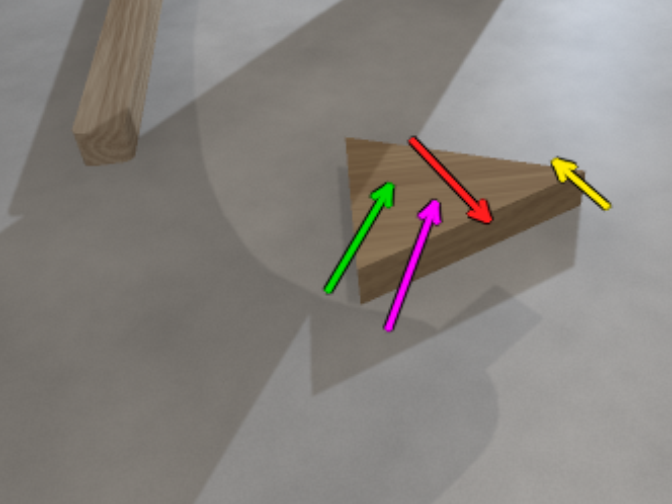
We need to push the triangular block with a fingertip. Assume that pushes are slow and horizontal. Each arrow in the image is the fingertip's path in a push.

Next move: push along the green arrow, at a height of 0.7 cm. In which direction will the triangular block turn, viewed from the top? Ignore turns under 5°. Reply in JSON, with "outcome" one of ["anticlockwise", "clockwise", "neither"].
{"outcome": "clockwise"}
